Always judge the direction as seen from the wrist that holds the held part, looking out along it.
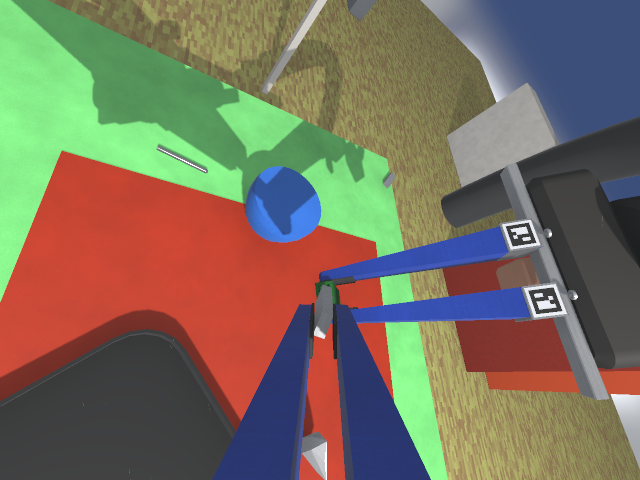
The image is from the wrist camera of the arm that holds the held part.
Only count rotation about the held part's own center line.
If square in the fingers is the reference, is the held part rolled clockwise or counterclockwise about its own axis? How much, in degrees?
Clockwise, 20°

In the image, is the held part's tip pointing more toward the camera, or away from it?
Away

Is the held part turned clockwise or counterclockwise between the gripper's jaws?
Clockwise
